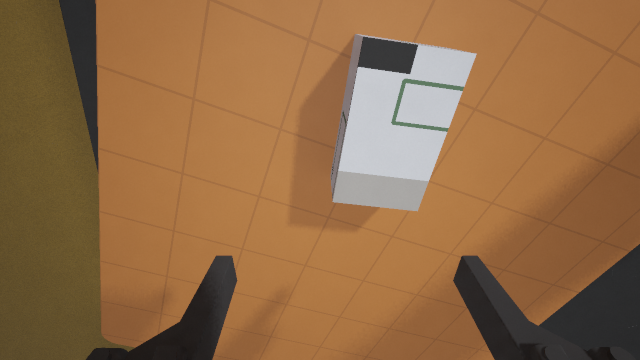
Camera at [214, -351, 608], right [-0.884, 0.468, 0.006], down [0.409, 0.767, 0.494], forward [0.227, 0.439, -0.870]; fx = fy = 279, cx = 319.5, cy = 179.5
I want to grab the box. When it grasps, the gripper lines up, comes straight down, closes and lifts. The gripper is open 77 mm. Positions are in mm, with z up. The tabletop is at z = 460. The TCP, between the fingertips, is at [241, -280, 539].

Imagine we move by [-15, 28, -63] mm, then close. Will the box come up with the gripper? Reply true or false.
false
